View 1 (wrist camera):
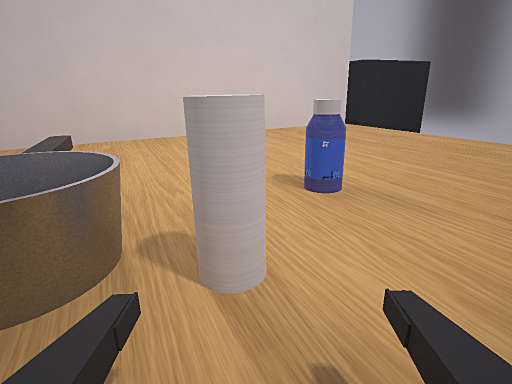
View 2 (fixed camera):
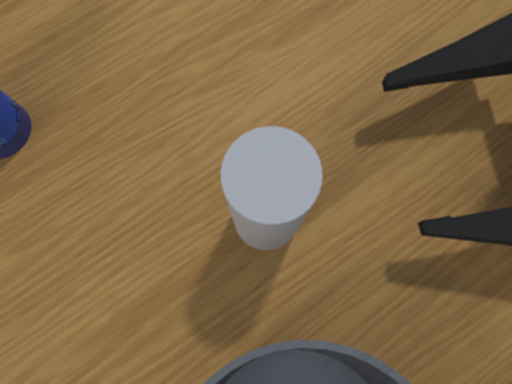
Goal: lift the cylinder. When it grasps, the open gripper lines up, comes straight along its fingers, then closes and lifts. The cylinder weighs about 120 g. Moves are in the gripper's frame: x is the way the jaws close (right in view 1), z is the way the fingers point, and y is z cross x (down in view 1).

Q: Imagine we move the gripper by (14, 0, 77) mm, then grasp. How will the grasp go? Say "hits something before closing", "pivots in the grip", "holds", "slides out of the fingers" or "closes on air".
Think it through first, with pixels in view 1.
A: Open fingertips: (215, 210) and (354, 208)
Their height above the table: 41 mm
Way in: a finger hits the cylinder at (211, 230).
Answer: hits something before closing

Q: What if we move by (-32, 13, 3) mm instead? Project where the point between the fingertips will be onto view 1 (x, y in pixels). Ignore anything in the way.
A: (167, 328)

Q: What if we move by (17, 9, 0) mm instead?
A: (314, 324)
